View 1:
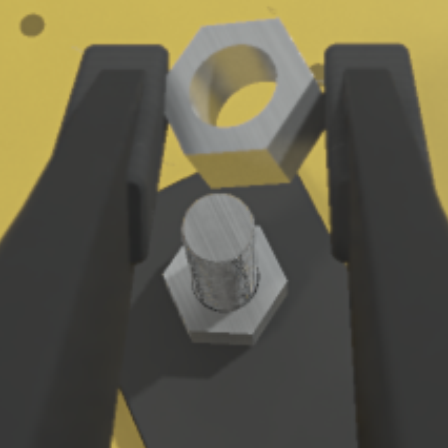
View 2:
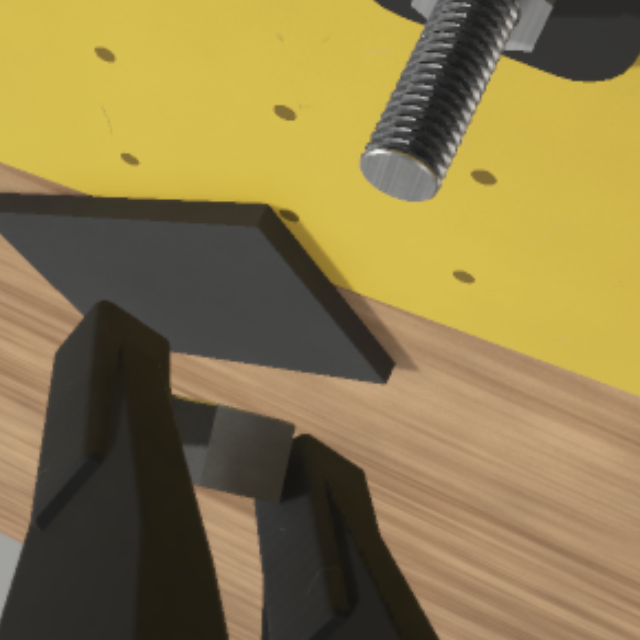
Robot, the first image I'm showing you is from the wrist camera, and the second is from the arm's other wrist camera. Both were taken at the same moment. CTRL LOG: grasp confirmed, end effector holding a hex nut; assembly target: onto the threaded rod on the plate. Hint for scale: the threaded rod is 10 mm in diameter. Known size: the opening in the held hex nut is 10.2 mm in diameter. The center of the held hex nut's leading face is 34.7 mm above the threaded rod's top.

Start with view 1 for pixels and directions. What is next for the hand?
Tilt the hex nut's rear end 17.1° right and 11.4° towards the camera, pivoting on its leading end. Move the hex nut 6 mm left and 2 mm towards the camera. Then guide it straight on.
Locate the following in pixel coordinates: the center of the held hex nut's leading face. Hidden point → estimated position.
[258, 121]
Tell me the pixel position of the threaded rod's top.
[217, 227]
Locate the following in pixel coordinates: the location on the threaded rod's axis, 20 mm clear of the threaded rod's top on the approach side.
[211, 181]
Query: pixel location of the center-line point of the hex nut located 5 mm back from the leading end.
[243, 100]
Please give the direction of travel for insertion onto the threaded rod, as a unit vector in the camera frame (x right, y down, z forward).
[-0.02, 0.48, 0.88]
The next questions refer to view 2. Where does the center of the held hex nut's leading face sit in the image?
[221, 408]
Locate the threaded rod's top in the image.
[397, 178]
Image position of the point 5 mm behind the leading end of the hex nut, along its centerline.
[211, 454]
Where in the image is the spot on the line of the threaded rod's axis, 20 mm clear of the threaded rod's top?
[329, 320]
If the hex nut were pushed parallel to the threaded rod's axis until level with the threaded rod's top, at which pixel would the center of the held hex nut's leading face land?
[347, 155]
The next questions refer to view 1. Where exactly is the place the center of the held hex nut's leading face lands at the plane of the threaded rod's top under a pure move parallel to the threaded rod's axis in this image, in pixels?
[262, 209]
